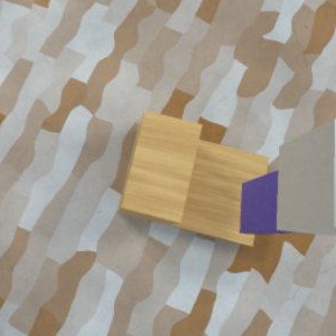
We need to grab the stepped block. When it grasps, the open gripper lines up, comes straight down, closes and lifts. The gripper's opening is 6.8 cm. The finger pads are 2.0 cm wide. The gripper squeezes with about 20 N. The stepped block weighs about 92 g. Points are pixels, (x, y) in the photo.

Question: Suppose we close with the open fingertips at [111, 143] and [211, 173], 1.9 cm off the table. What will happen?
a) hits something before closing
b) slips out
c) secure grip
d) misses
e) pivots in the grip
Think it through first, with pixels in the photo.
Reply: Way in: clear.
The fingers overlap it by 3.4 cm from their tips.
Width at the pads: 3.5 cm
Once gripped, the pads press on it head-on.
Weight: about 92 g
Center of mass: [175, 177], 1.7 cm horizontally from the middle of where it's gripped
The pads can hold that.
Answer: c
